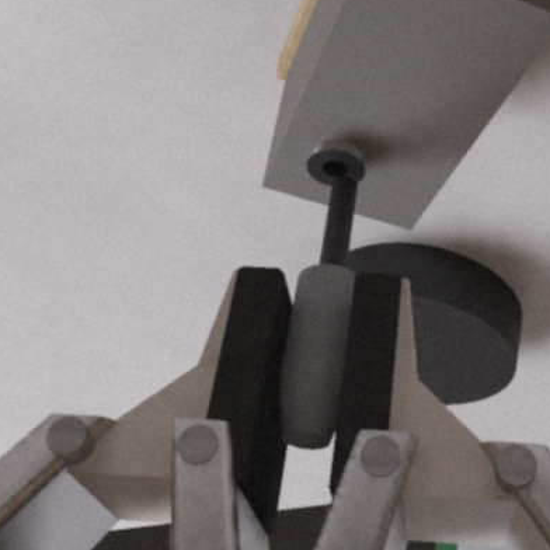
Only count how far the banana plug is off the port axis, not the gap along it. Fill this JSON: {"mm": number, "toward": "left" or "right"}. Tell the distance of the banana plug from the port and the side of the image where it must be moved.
{"mm": 1.7, "toward": "left"}
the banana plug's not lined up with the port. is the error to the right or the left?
to the right
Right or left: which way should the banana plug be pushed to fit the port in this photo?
It should be pushed to the left.
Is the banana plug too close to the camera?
No.
